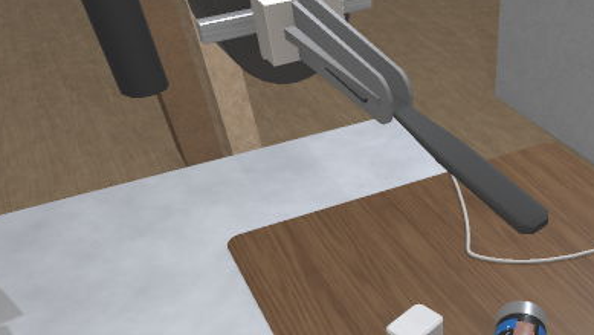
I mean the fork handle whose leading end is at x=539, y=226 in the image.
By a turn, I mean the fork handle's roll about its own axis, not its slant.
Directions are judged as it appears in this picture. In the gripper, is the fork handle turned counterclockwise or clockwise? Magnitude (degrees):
counterclockwise, 12.3°

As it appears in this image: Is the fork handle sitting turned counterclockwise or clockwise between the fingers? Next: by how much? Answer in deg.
counterclockwise, 12.3°

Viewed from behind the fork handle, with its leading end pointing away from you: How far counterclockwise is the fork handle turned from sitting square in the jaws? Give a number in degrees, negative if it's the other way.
-12.3
